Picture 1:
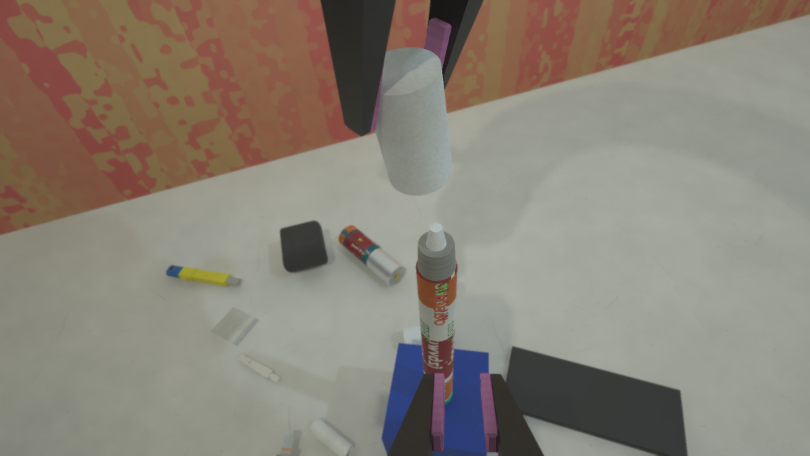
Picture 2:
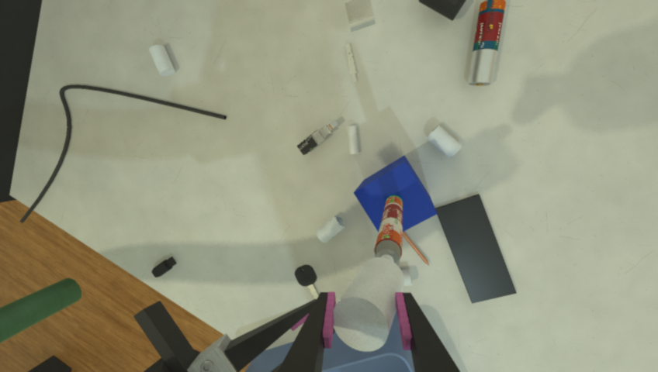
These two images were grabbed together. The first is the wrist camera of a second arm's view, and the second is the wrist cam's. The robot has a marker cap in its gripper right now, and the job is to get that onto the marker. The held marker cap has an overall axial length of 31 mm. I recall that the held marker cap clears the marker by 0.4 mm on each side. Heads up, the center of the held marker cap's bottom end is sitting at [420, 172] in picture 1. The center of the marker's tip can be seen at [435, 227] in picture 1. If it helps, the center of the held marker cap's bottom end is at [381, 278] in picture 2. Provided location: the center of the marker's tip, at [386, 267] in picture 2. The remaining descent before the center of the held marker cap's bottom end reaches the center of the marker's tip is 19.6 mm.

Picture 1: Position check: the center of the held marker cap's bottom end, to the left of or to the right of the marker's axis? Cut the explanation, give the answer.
left
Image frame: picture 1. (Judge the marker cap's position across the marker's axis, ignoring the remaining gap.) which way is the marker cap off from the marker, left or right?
left
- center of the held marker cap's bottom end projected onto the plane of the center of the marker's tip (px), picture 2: [384, 257]
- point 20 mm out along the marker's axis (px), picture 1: [435, 176]
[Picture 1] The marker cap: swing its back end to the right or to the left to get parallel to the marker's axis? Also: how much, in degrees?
right, 5.8 deg
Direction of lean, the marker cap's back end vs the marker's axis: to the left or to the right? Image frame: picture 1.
left
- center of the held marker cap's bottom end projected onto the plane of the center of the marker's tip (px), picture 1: [422, 221]
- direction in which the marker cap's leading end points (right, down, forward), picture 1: [0.15, 0.59, 0.79]
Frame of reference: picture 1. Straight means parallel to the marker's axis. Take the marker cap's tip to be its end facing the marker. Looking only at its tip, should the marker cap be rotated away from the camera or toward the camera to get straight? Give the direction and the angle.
Toward the camera, 6.4°
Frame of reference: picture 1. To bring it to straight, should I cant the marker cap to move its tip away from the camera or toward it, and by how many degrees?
Tip toward the camera, 6.4°
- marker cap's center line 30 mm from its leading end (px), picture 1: [401, 74]
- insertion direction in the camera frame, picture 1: [0.05, 0.68, 0.73]
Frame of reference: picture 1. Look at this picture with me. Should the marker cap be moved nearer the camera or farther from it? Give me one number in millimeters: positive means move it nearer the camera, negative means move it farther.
+2.5 mm
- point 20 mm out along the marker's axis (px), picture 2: [383, 289]
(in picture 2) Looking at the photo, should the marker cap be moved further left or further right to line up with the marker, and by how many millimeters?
Further right, 1.1 mm
